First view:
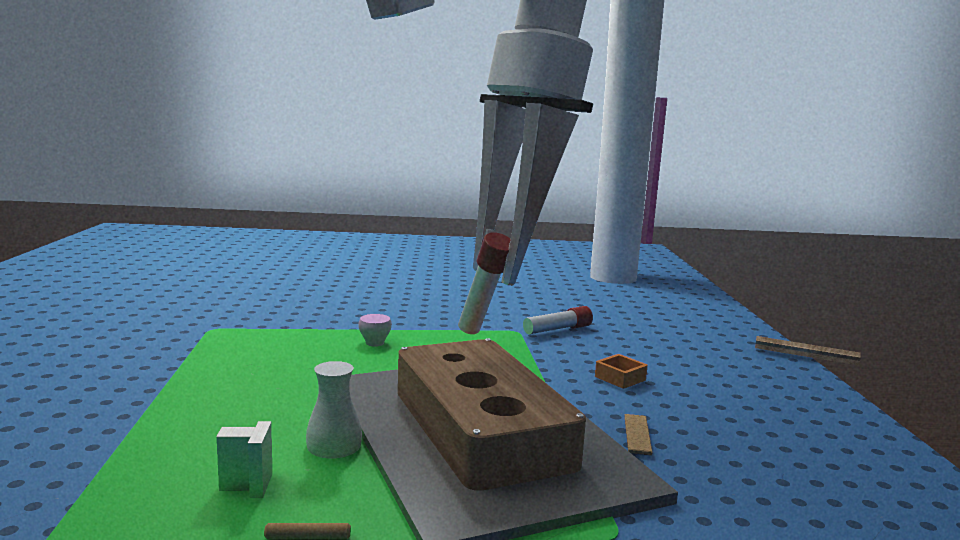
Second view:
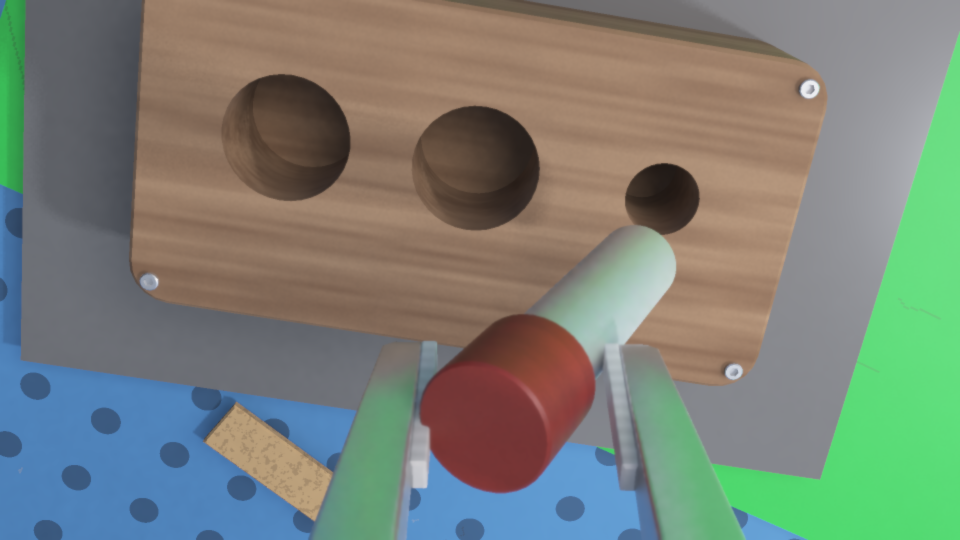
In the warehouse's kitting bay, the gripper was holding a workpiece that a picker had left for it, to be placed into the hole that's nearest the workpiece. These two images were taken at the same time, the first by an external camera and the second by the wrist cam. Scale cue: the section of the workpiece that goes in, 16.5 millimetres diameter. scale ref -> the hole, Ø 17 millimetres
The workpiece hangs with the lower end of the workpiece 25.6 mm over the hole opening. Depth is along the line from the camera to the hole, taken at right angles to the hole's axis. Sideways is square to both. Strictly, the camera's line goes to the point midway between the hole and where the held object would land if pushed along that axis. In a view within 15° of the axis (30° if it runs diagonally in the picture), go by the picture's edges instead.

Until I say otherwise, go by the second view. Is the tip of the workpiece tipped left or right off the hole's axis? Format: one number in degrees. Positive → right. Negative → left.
22
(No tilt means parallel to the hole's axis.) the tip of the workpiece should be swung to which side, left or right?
left
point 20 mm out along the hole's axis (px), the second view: [676, 225]
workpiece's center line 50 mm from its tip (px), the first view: [488, 272]
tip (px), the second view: [636, 263]
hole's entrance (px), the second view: [662, 199]
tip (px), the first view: [469, 326]
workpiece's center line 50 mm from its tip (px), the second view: [548, 358]
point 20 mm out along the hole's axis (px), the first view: [454, 331]
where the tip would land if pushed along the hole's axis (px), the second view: [622, 226]
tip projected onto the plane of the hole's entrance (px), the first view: [467, 360]
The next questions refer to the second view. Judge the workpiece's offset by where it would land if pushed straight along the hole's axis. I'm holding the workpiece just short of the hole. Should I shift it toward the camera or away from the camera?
I should shift it toward the camera.
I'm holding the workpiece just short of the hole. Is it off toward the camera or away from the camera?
It's off away from the camera.
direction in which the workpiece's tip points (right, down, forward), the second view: [0.42, -0.32, 0.85]
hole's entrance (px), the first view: [453, 357]
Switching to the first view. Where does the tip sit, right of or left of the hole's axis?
right
